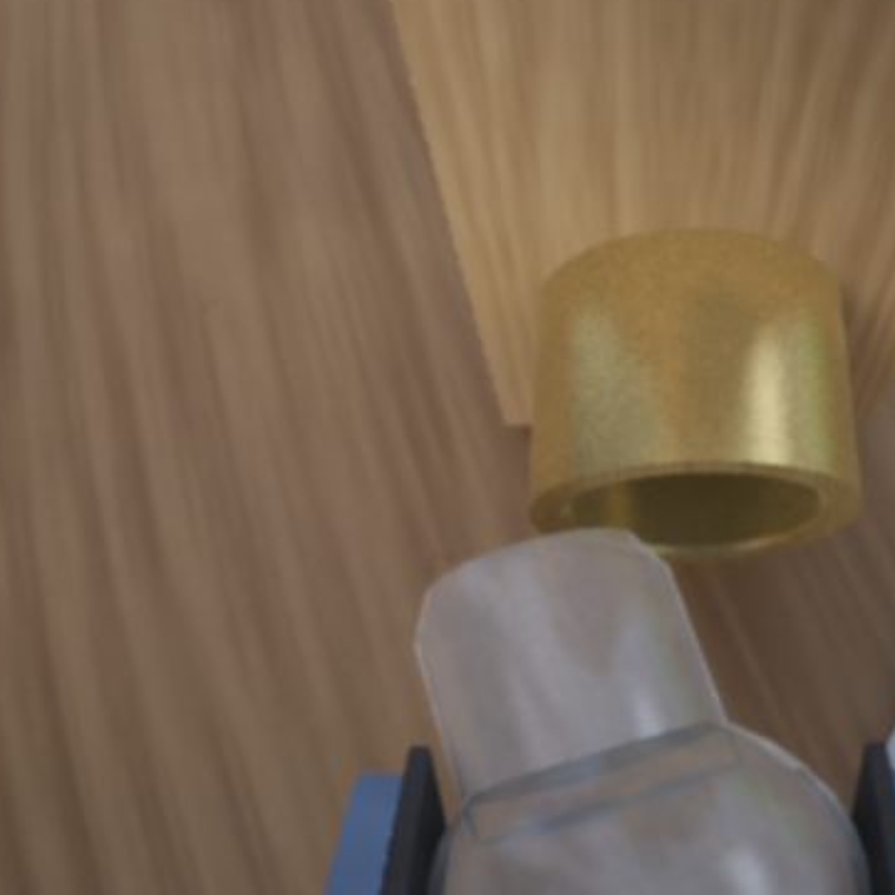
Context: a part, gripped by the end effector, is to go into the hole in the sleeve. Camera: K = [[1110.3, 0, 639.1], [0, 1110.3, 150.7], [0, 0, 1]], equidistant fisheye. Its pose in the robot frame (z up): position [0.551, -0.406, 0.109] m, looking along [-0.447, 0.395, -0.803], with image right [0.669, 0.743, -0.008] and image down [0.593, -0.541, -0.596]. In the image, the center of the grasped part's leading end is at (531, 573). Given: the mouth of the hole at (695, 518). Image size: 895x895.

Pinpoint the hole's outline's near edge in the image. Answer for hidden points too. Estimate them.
(704, 475)

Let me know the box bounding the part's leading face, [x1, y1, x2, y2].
[425, 528, 635, 611]

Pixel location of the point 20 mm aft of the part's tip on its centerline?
(624, 846)

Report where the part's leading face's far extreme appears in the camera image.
(538, 599)

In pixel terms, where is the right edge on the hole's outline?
(821, 515)

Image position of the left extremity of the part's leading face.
(426, 602)

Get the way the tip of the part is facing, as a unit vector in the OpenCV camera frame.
[-0.32, -0.76, 0.57]

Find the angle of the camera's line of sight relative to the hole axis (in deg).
72°

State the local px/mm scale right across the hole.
13.3

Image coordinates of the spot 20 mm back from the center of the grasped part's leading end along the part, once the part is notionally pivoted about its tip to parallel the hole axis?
(525, 859)

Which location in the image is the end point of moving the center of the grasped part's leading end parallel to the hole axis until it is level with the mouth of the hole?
(534, 496)

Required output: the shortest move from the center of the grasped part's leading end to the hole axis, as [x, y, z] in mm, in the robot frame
[7.7, 8.7, -5.3]

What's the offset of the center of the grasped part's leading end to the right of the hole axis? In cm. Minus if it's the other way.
-1.17

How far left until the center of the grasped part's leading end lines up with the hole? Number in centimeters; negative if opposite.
-1.17

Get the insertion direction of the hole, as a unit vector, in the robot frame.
[-0.75, 0.66, 0.00]

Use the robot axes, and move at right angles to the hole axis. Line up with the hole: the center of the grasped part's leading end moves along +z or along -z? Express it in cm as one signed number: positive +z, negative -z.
-0.53

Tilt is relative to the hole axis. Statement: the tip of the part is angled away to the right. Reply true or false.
false

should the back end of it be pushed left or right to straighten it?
left

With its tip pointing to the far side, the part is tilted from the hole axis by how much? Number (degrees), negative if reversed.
0

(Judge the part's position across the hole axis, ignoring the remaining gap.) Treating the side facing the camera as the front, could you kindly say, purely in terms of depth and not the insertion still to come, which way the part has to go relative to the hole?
Toward the back

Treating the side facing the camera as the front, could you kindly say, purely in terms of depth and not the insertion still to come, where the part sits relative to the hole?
In front of it

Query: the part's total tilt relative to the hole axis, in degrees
18°
